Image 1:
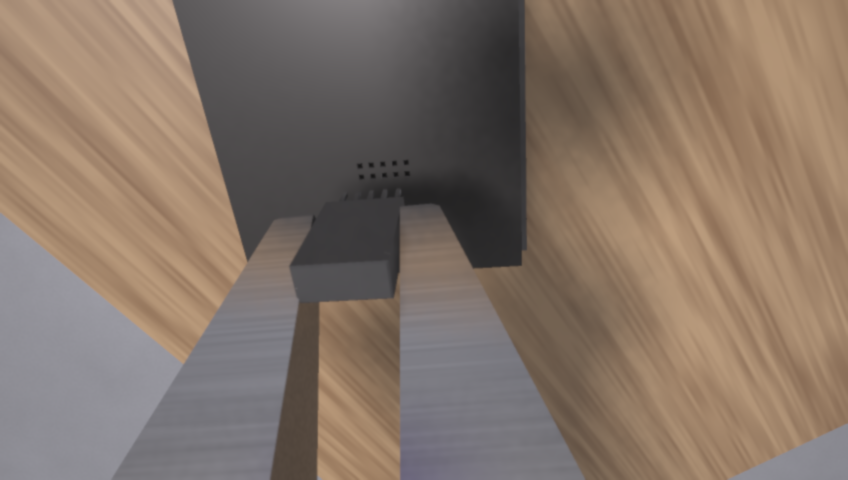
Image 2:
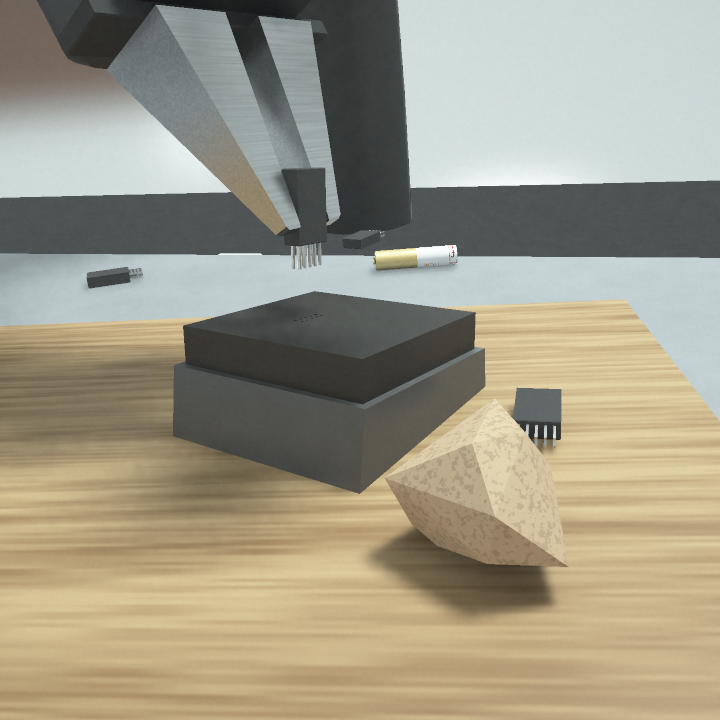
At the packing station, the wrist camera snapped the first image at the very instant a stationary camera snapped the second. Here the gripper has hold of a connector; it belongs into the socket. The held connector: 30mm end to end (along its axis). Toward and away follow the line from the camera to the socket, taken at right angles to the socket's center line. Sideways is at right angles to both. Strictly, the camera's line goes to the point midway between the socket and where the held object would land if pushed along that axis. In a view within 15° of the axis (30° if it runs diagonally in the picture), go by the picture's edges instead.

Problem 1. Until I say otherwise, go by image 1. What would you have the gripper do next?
It's lined up and straight, so push it straight in.
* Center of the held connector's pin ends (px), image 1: (373, 198)
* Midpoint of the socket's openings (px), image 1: (383, 170)
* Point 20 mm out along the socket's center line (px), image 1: (369, 206)
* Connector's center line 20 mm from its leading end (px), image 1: (354, 248)
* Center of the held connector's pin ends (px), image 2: (306, 266)
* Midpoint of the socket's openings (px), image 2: (308, 317)
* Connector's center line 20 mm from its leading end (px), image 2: (304, 202)
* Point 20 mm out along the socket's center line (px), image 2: (306, 255)
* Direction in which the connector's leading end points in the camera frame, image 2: [0.01, 0.96, 0.28]
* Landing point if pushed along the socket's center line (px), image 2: (308, 317)
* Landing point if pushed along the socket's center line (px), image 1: (383, 170)
